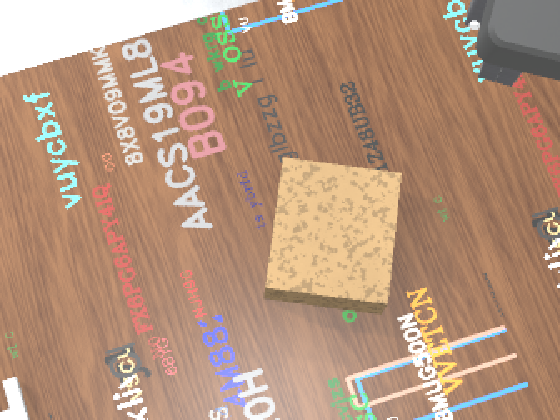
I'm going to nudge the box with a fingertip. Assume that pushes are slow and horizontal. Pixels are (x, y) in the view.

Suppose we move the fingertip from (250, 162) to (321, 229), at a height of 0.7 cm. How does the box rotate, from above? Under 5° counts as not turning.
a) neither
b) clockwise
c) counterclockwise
b
